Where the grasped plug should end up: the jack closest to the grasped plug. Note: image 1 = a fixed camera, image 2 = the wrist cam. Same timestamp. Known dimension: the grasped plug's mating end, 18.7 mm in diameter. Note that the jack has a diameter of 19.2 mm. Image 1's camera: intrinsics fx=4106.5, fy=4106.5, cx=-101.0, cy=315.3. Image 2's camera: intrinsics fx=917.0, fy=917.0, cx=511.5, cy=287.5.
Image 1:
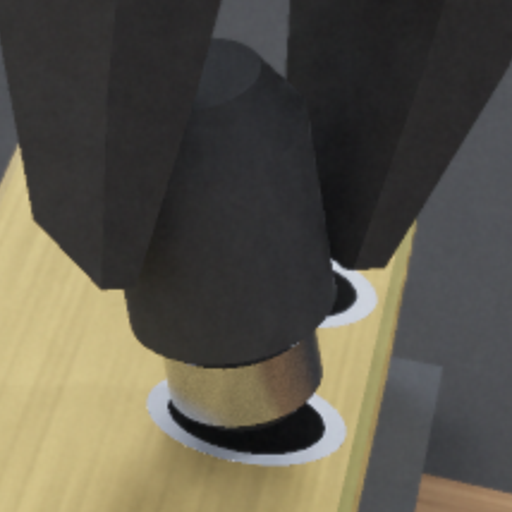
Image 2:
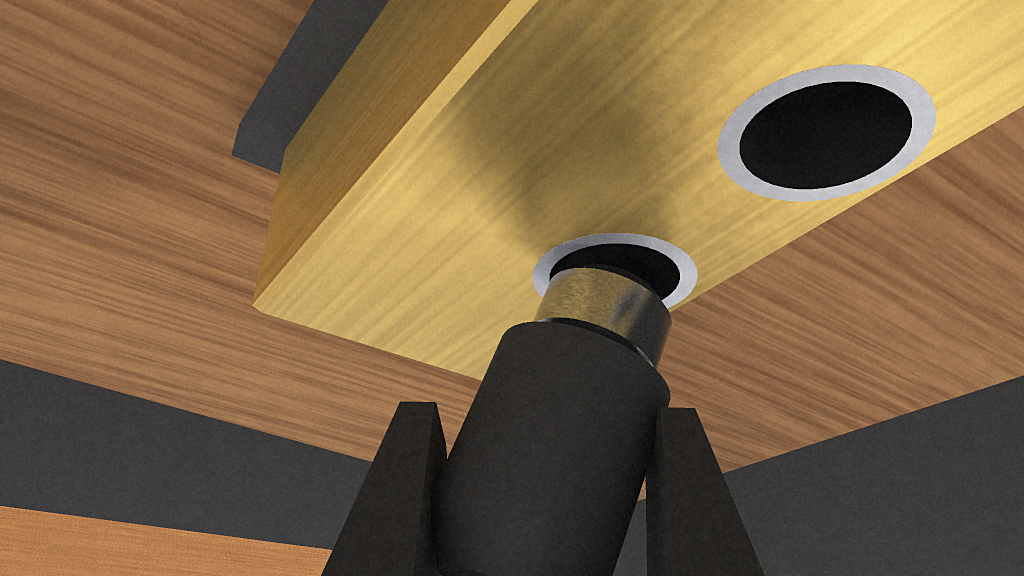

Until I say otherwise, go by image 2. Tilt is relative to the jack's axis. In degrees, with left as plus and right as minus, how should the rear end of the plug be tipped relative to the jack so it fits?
-19°
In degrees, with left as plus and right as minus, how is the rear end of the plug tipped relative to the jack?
+19°
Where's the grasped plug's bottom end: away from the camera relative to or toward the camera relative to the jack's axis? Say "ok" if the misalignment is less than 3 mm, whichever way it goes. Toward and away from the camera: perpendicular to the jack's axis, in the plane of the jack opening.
ok
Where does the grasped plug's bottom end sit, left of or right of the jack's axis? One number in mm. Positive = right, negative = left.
0.1
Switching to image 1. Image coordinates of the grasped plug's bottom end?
(249, 399)
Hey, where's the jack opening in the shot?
(246, 416)
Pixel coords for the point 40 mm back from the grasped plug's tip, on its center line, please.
(199, 118)
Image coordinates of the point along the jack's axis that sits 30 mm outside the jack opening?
(286, 192)
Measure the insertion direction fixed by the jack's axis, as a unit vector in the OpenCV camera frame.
[-0.12, 0.89, 0.44]
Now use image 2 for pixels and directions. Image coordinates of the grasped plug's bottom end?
(615, 291)
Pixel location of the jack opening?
(614, 279)
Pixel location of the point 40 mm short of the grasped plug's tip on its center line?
(515, 548)
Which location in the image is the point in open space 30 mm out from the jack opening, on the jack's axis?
(618, 474)
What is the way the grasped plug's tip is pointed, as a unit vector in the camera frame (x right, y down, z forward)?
[0.37, -0.80, 0.47]
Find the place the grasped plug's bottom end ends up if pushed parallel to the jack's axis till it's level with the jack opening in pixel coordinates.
(614, 278)
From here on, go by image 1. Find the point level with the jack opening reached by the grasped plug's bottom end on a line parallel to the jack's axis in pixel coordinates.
(246, 415)
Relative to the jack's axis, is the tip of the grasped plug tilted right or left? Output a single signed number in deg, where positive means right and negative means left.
16
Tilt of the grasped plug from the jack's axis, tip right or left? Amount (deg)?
Right, 16 degrees
